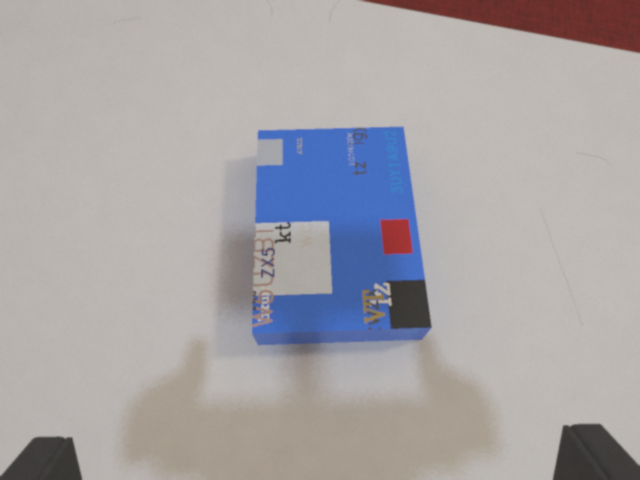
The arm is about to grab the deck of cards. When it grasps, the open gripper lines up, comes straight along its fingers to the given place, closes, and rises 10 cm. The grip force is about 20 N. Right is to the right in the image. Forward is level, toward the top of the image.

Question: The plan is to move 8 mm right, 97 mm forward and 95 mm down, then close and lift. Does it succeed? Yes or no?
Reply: Yes

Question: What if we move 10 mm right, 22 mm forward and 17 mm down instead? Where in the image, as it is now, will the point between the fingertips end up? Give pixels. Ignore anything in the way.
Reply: (365, 350)

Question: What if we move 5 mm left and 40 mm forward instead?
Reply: (293, 248)
